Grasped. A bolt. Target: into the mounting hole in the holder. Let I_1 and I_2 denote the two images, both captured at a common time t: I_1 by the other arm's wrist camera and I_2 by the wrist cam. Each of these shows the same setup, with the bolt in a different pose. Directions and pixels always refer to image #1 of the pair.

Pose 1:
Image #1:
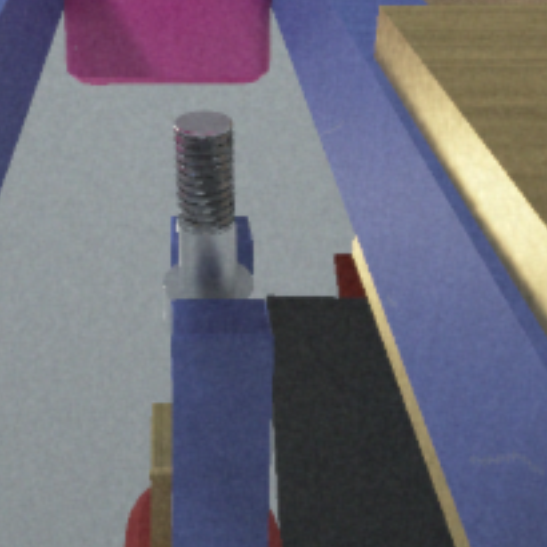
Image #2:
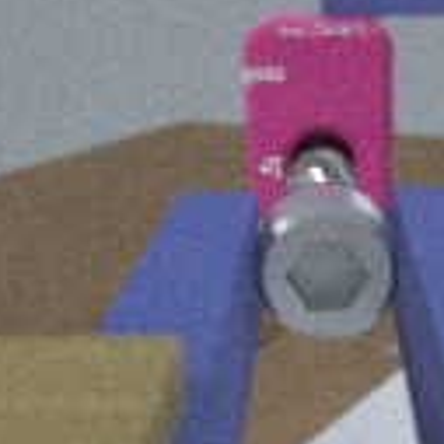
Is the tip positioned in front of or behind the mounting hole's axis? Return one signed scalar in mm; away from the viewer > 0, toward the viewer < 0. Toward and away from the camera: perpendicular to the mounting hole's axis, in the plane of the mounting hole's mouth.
0.1

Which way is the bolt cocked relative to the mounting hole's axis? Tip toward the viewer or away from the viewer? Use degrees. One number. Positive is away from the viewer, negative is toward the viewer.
1
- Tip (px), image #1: (203, 121)
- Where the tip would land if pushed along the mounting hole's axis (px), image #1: (203, 63)

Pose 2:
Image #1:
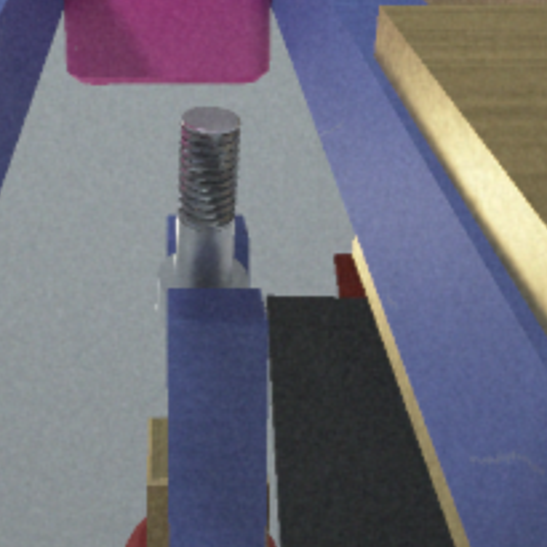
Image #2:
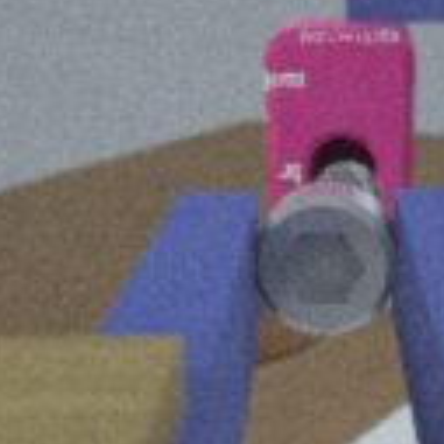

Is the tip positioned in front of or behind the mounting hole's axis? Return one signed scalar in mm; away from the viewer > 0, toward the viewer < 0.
-1.3

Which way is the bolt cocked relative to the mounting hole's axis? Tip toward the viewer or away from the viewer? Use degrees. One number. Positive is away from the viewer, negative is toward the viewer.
-1
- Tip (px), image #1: (210, 117)
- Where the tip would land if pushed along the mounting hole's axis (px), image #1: (211, 65)

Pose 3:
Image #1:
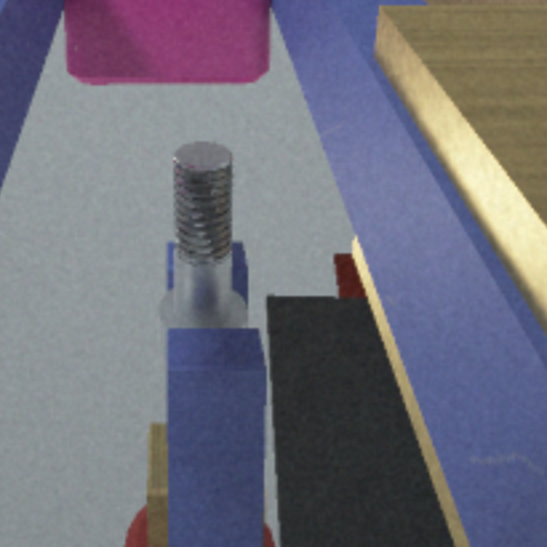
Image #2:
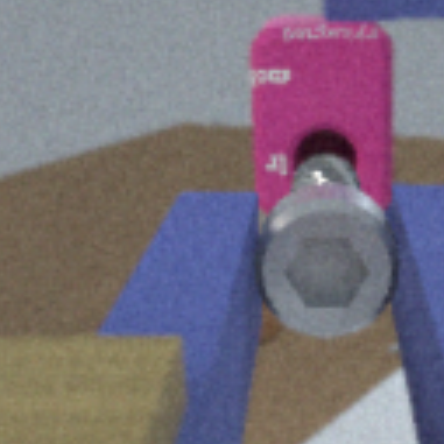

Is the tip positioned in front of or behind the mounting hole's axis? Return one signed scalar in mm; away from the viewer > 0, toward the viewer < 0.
0.0

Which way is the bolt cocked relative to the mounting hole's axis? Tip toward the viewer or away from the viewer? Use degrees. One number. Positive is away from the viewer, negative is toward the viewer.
0
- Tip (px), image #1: (203, 153)
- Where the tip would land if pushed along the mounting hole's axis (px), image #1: (203, 63)

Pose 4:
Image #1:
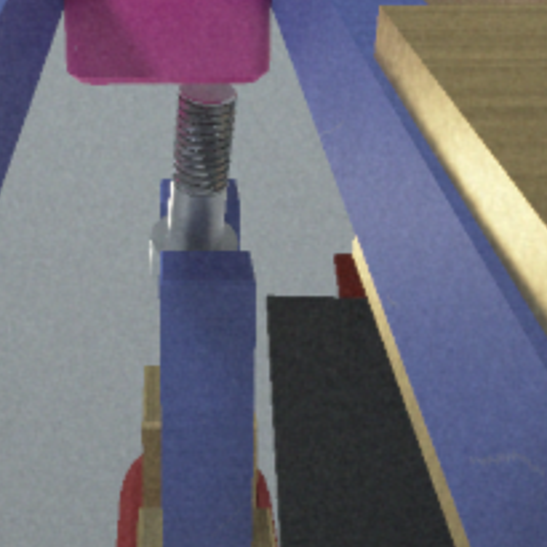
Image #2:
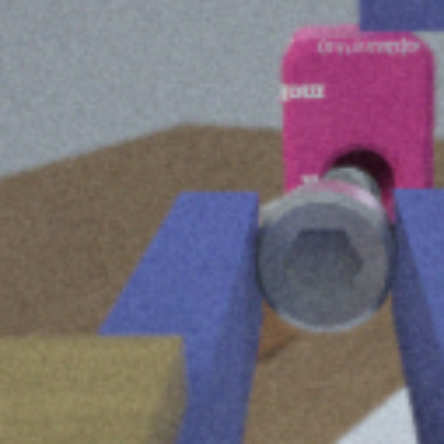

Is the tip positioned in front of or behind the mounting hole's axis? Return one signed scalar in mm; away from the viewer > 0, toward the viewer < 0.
2.8

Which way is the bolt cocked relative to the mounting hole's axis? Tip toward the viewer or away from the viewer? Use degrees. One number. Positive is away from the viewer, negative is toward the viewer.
-5
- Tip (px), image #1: (207, 88)
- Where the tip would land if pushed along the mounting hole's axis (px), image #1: (207, 58)
